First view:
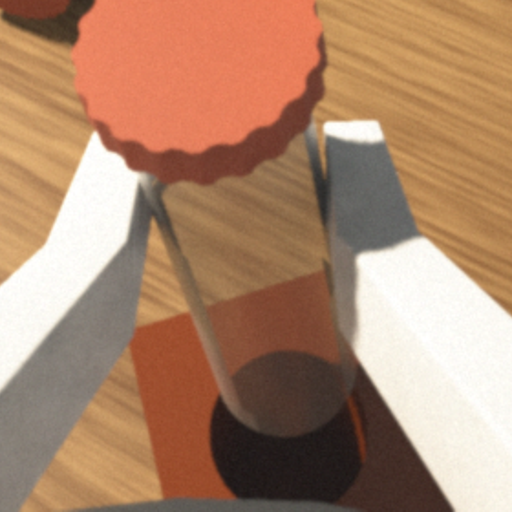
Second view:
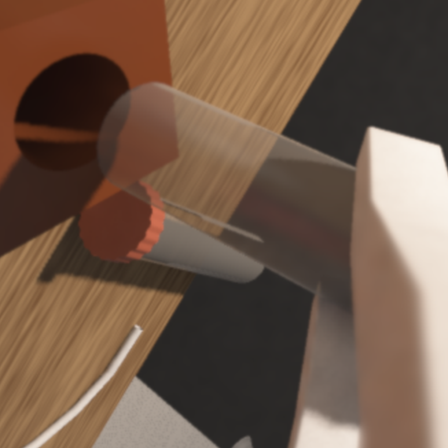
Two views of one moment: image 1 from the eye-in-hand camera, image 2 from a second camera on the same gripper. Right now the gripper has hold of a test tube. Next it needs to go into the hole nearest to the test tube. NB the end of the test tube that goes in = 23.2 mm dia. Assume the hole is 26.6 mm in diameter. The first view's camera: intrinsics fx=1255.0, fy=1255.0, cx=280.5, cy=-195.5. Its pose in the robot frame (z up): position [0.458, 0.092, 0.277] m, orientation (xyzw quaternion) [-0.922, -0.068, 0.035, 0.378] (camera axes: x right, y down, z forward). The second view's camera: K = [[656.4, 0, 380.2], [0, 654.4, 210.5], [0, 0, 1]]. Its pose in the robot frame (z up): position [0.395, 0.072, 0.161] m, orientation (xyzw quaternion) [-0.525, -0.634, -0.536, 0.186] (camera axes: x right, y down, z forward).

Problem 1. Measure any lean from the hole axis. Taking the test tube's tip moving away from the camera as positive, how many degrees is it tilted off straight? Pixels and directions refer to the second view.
2°
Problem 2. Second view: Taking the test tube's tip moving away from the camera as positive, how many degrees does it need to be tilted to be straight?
-2°
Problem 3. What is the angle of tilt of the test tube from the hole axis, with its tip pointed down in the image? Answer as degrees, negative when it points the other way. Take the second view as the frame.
6
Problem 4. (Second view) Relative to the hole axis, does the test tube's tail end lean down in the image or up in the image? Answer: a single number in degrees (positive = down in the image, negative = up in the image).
-6
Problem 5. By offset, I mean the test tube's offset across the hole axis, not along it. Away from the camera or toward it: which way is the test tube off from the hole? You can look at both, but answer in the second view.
away
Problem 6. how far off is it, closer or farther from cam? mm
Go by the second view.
farther, 4.9 mm
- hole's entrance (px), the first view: [288, 430]
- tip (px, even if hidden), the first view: [287, 364]
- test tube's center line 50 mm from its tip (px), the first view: [245, 214]
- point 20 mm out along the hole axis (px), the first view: [287, 386]
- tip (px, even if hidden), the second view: [141, 135]
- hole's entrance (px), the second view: [76, 114]
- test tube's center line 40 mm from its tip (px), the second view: [295, 210]
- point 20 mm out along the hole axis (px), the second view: [141, 158]
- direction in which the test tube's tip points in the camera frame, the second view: [-0.84, -0.39, 0.38]
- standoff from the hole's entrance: 12.4 mm
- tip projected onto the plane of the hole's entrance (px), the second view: [102, 109]
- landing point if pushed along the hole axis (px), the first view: [287, 392]
